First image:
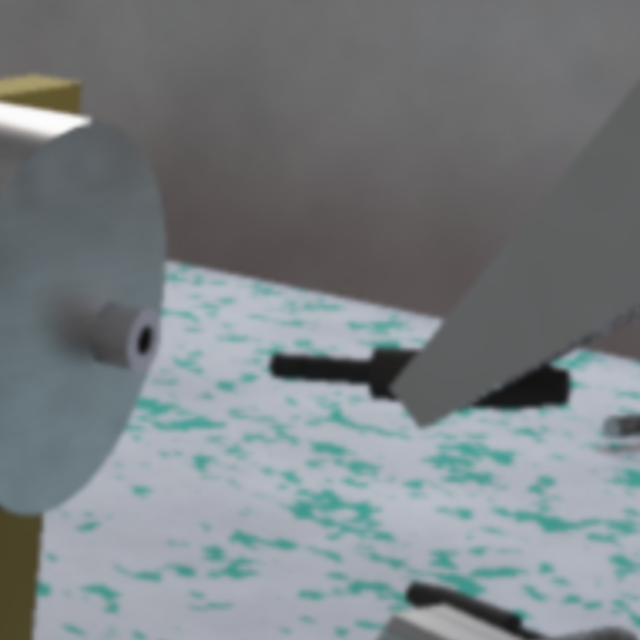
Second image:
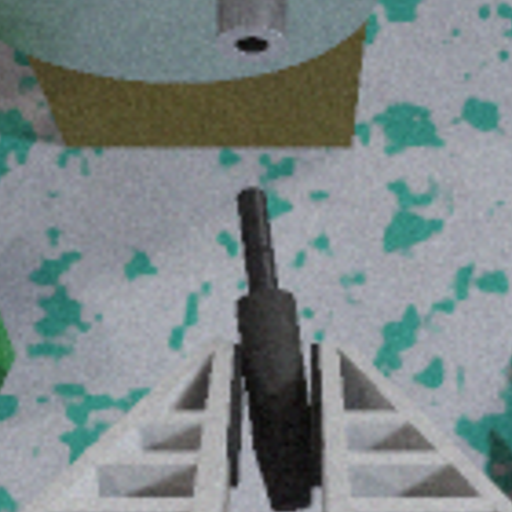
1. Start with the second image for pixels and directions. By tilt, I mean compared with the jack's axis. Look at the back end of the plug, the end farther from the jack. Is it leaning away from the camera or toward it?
Toward it

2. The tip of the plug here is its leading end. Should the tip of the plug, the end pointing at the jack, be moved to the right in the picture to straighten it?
Yes
